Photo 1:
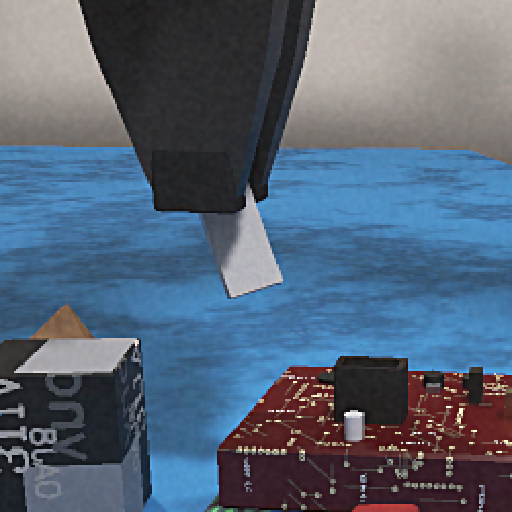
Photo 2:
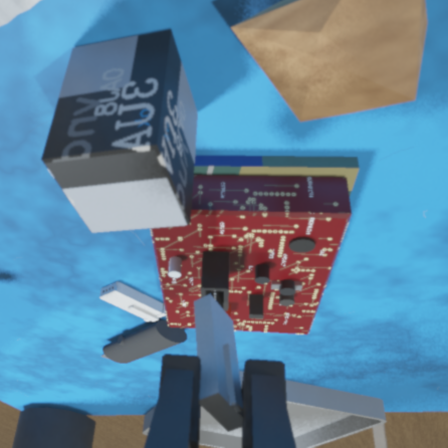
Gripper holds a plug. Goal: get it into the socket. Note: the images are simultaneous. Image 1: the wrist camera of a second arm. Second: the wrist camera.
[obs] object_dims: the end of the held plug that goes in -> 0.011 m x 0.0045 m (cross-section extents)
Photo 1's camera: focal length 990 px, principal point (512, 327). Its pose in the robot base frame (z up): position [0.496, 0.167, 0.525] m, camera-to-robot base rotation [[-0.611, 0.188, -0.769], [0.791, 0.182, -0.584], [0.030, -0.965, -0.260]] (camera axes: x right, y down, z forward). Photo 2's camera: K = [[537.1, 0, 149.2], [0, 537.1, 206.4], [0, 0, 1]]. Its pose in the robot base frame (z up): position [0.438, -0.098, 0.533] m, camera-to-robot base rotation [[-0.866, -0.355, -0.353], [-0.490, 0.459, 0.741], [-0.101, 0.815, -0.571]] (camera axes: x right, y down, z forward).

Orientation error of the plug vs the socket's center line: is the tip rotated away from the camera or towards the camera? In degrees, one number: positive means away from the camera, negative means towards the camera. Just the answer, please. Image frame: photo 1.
-10.7
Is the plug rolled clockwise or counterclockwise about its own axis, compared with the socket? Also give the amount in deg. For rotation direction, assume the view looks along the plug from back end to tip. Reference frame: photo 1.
29.7 degrees counterclockwise
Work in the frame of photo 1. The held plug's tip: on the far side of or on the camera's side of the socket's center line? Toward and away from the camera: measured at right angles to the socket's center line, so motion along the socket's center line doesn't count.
Far side
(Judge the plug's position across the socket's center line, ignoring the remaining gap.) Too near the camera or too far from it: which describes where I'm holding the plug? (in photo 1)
Too far from it.
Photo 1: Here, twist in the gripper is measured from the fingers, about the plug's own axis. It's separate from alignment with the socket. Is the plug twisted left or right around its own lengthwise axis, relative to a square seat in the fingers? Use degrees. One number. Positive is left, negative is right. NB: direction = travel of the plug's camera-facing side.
-30.7
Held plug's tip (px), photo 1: (255, 291)
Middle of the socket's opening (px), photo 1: (371, 362)
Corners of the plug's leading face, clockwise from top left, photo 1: (228, 299), (278, 283), (283, 282), (232, 299)
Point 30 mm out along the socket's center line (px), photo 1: (370, 220)
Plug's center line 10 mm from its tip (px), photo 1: (239, 244)
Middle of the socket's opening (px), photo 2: (214, 299)
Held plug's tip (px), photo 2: (213, 310)
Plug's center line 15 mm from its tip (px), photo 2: (218, 360)
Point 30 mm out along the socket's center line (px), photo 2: (211, 404)
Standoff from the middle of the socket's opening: 14.4 mm
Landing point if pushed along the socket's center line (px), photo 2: (215, 259)
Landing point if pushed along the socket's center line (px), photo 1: (258, 357)
